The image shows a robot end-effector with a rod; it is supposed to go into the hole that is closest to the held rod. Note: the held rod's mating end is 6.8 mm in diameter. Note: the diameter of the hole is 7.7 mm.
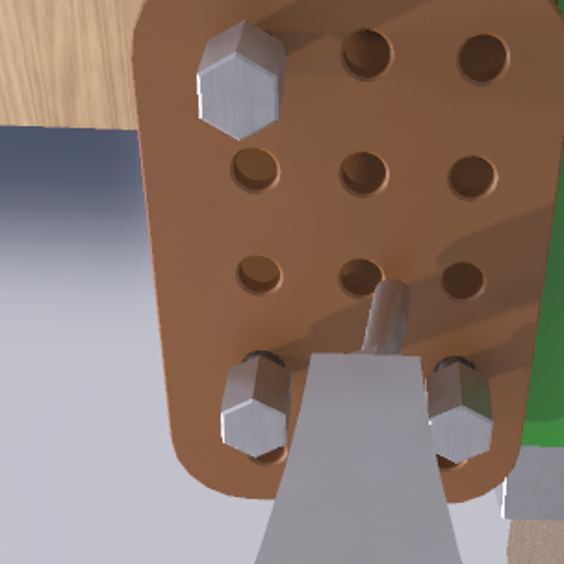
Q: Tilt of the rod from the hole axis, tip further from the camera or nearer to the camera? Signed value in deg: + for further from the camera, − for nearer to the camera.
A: -6
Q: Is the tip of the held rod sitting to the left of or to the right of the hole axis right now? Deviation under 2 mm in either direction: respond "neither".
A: Right
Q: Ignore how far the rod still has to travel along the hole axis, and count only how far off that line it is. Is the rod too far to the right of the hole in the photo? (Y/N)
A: Y
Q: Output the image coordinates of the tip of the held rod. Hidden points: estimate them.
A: (393, 291)
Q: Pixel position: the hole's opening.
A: (361, 279)
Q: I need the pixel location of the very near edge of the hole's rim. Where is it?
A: (361, 260)
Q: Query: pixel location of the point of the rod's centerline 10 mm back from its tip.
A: (386, 325)
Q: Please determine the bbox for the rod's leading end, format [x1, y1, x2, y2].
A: [378, 279, 408, 303]
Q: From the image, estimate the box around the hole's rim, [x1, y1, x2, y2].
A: [340, 260, 382, 297]
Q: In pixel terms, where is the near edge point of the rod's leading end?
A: (393, 279)
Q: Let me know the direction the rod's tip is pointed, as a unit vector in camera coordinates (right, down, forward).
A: [0.13, -0.71, 0.69]
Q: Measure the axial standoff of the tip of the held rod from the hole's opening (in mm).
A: 3.8
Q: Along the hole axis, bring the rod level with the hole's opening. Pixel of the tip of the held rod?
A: (393, 281)
